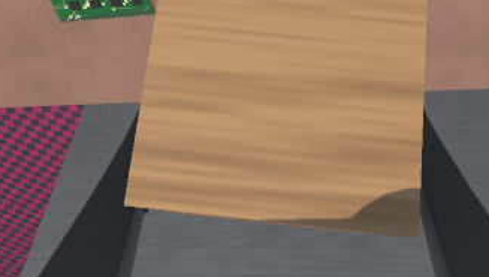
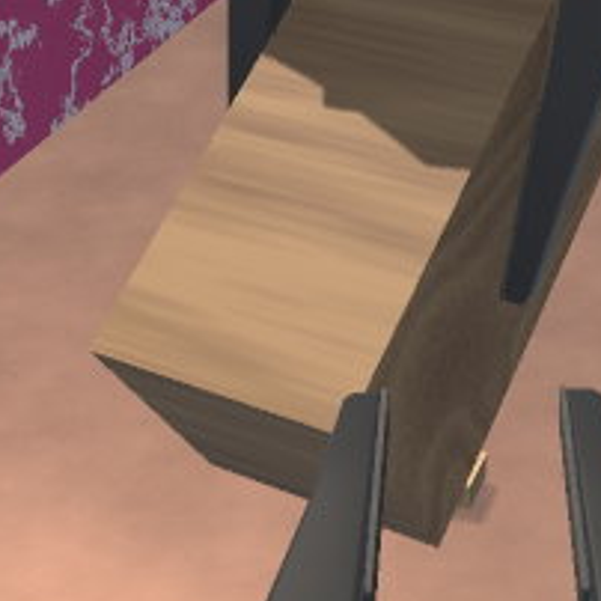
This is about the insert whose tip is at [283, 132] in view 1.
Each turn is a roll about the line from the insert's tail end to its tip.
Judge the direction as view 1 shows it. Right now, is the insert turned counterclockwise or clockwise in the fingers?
clockwise

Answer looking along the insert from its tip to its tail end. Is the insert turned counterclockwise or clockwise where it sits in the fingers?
counterclockwise

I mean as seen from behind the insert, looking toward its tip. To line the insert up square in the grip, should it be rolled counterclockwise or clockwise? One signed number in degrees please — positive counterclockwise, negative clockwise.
7
